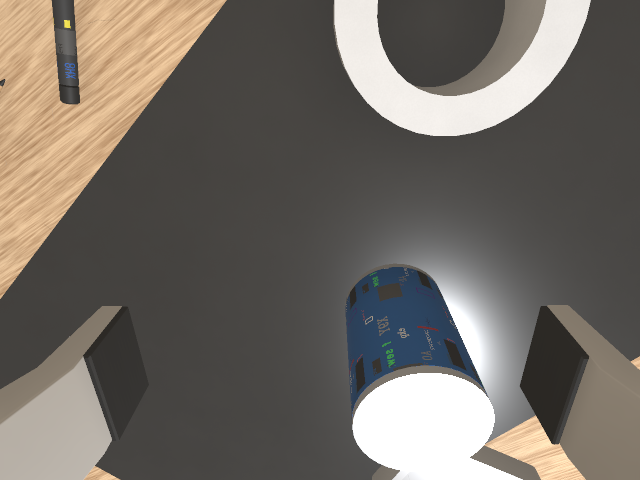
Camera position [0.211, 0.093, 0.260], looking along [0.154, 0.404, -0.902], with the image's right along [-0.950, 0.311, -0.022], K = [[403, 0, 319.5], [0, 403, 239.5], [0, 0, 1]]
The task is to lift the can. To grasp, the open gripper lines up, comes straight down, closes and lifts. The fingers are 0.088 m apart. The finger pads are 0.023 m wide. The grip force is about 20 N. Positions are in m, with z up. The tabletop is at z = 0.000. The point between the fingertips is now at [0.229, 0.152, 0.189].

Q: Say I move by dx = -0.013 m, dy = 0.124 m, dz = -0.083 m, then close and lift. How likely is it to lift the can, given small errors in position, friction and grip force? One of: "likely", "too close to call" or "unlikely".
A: likely

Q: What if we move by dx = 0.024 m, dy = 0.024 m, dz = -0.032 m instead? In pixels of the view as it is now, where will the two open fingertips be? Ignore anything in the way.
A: [152, 353] and [417, 354]

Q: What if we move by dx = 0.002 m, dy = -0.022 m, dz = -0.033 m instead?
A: [144, 211] and [459, 208]

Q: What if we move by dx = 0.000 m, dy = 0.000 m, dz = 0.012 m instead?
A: [113, 388] and [556, 390]

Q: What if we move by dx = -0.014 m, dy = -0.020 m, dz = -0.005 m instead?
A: [162, 246] and [580, 244]

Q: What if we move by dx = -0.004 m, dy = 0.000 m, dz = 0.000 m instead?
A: [157, 342] and [549, 343]

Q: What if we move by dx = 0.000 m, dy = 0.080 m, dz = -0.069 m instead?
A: [288, 378] and [480, 379]
